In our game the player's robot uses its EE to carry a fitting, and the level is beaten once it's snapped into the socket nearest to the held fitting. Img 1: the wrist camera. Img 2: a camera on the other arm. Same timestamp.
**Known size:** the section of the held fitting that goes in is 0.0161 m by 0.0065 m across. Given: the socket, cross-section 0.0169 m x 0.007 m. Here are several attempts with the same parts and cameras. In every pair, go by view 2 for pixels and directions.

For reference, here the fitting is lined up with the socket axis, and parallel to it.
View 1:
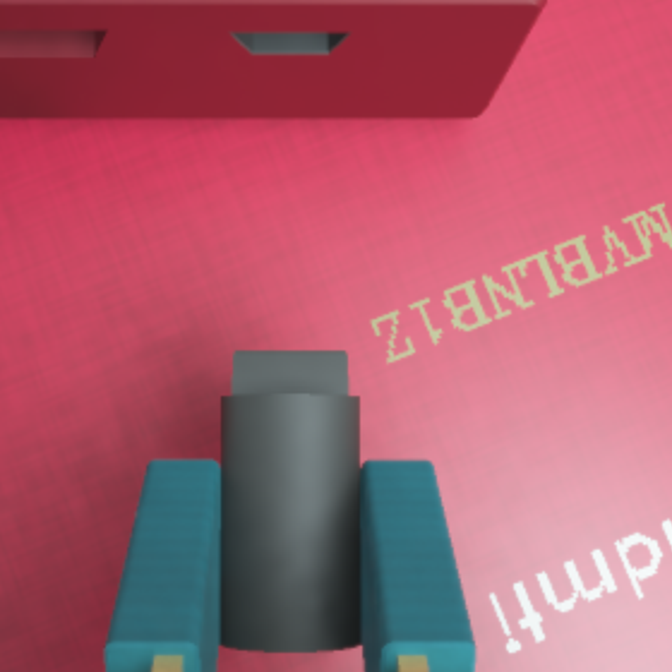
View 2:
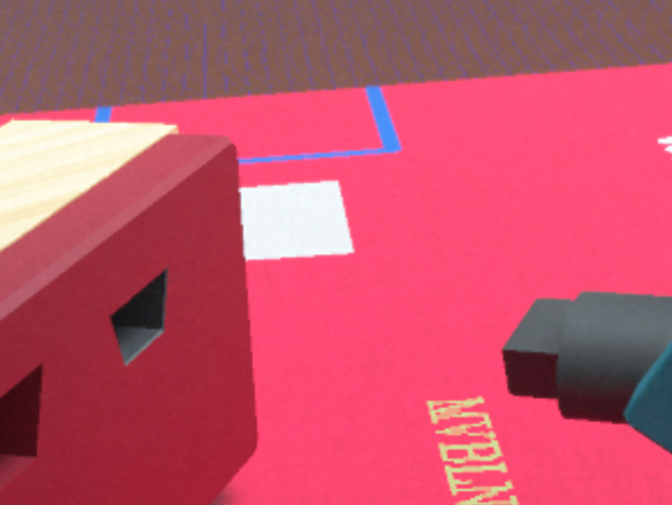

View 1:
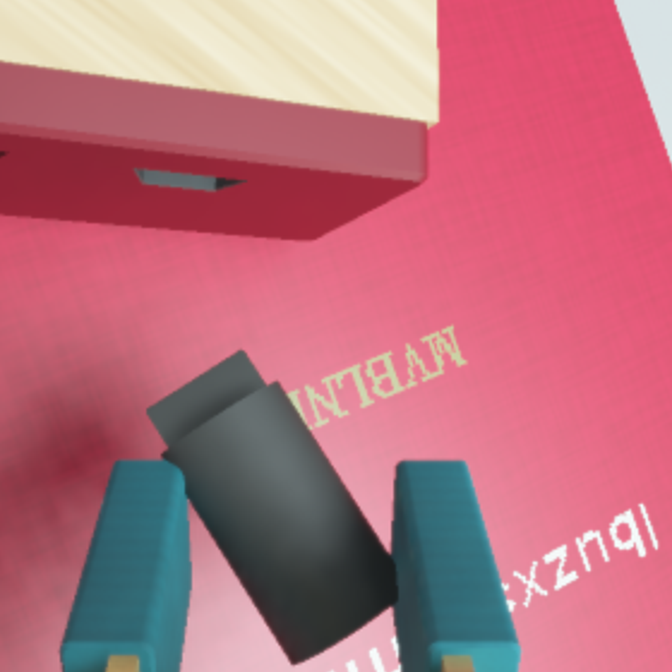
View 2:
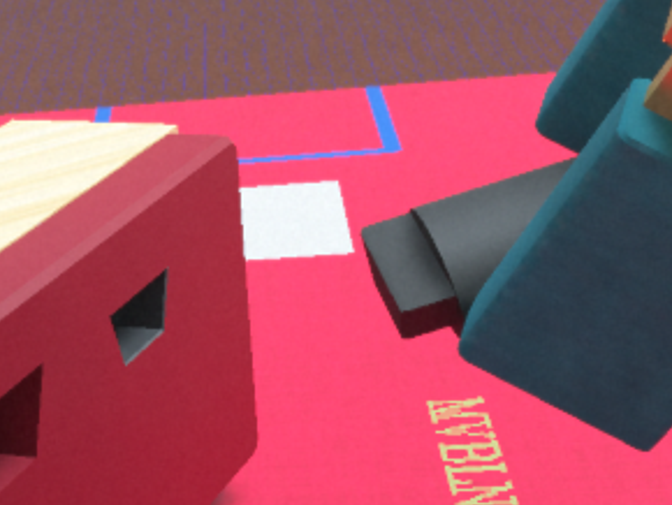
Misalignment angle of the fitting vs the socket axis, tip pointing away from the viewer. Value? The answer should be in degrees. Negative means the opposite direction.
-25
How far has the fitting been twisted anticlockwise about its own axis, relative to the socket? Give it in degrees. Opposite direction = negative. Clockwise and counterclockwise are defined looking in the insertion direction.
21
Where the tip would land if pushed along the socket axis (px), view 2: (139, 273)

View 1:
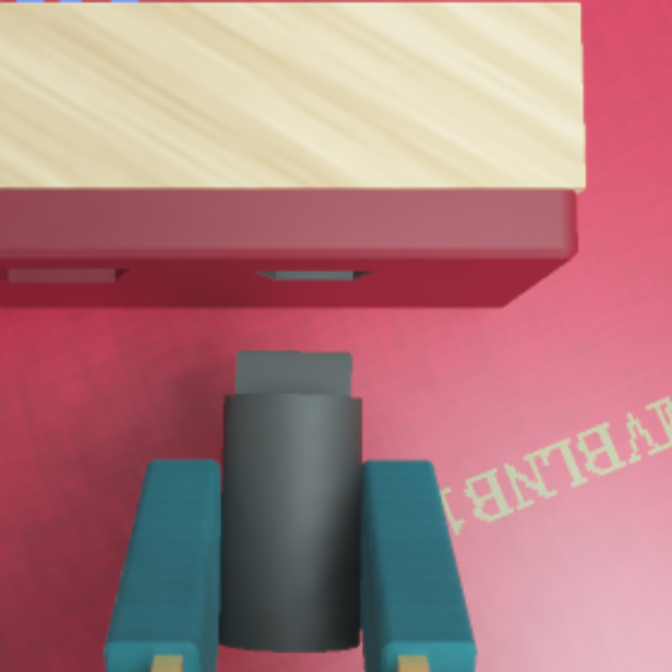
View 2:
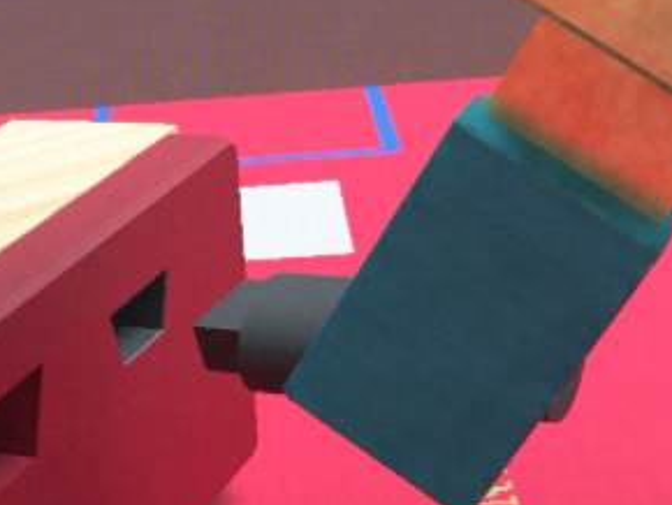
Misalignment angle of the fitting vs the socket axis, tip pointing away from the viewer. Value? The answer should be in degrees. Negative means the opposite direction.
1
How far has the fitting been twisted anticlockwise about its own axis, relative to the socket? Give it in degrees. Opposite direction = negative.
0
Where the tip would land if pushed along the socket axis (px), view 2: (131, 320)

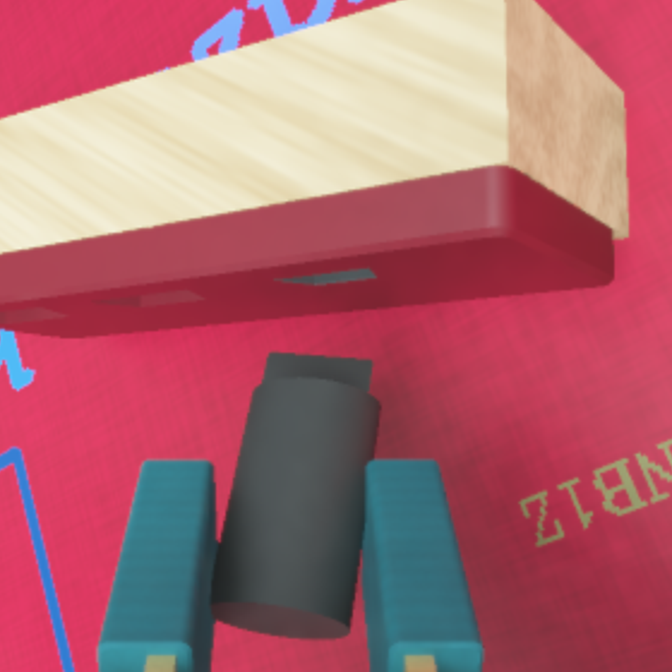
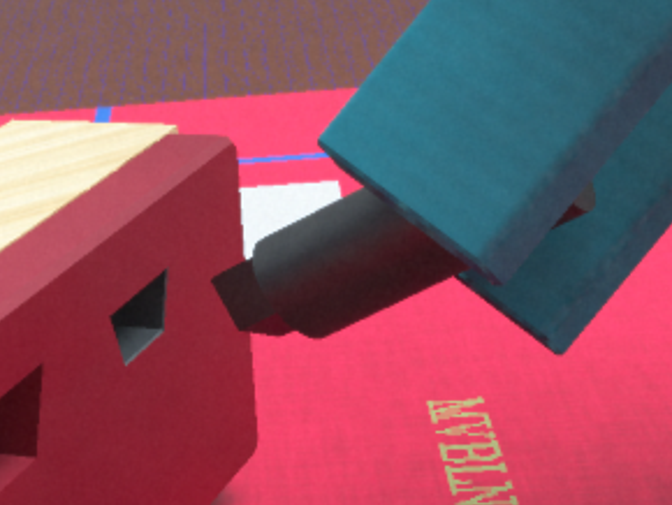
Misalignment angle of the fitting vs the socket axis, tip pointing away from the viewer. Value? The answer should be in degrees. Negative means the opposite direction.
4
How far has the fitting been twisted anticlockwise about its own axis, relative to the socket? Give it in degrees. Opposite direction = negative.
-26
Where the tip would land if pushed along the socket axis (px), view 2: (139, 301)
